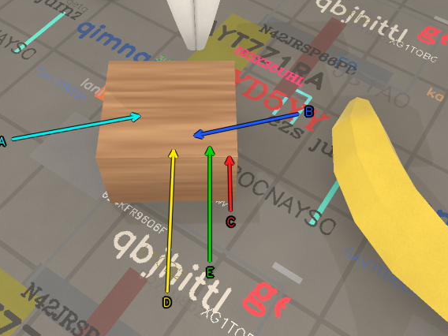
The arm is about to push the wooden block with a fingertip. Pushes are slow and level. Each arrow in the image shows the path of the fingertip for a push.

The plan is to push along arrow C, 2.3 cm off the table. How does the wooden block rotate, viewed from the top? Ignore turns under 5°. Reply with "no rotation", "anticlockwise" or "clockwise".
anticlockwise
